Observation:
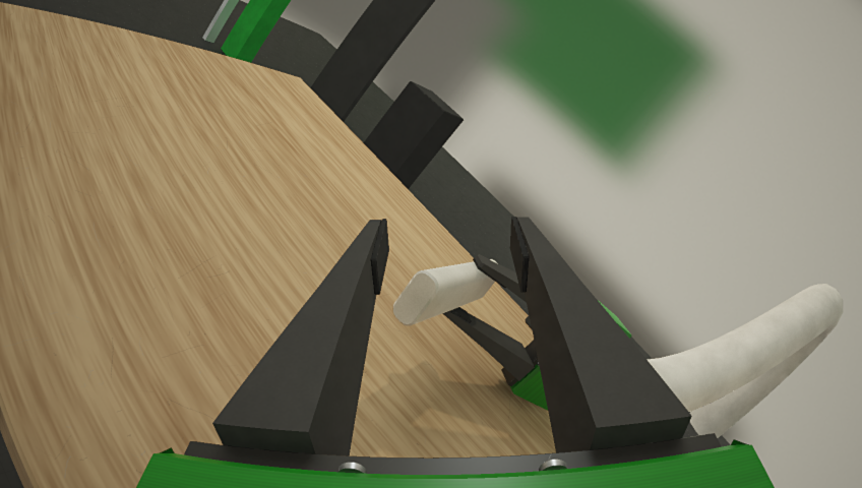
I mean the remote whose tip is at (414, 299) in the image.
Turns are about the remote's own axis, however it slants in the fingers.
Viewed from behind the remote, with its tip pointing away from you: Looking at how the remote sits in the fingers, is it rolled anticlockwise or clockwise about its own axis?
Clockwise
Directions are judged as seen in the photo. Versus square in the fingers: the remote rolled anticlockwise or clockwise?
Anticlockwise
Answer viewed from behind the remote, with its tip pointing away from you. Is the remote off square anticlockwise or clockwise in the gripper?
Clockwise
